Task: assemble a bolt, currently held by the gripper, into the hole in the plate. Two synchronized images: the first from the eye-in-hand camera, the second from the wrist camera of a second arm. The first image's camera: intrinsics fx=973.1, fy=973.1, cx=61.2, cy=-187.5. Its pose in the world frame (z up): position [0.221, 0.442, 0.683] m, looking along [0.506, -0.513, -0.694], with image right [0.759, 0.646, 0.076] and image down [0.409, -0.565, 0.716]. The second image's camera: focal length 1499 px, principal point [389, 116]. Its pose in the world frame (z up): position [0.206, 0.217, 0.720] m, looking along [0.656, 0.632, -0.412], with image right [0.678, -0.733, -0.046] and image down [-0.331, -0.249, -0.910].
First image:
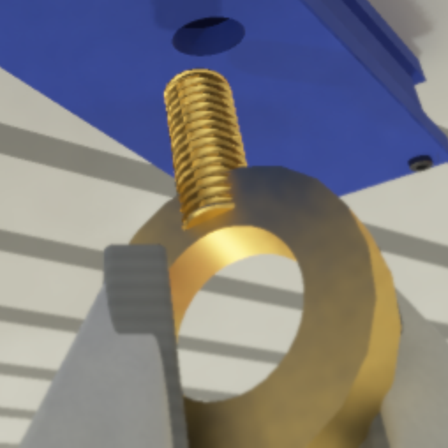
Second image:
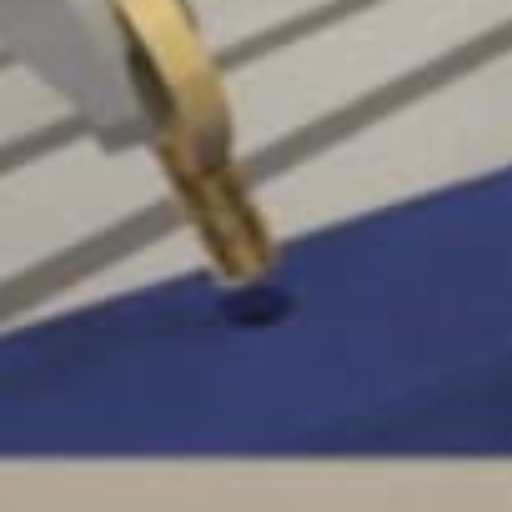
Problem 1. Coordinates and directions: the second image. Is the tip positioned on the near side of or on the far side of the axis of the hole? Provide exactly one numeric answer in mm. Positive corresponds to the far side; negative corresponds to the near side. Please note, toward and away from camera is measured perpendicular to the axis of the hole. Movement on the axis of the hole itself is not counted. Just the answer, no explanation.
-3
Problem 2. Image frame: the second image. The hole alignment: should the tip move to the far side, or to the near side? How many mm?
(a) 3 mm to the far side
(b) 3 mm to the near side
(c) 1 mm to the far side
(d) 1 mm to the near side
a
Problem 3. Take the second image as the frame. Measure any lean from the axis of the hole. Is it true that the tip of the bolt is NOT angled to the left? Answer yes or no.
yes
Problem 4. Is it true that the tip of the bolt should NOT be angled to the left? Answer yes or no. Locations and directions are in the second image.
no
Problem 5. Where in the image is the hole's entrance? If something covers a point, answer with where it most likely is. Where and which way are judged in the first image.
[208, 36]
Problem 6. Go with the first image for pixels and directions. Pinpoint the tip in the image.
[197, 91]
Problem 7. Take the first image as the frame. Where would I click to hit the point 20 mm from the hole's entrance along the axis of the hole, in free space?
[234, 164]
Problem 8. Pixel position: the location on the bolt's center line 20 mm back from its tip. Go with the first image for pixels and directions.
[216, 205]
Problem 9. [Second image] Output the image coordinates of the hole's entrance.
[255, 306]
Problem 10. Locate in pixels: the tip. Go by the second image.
[247, 264]
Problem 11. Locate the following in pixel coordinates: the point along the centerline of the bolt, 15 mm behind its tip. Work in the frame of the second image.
[203, 178]
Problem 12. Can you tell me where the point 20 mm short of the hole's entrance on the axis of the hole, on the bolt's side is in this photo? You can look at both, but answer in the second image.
[243, 183]
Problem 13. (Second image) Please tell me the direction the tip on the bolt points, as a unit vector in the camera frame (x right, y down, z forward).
[0.36, 0.82, 0.44]
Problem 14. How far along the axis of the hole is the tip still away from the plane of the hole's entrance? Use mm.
9 mm
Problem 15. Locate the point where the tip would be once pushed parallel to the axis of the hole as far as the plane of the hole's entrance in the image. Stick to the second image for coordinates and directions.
[252, 318]
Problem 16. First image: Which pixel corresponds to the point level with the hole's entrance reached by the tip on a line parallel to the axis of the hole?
[187, 38]
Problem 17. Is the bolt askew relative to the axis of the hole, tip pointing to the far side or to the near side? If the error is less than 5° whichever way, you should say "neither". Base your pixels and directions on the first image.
far side
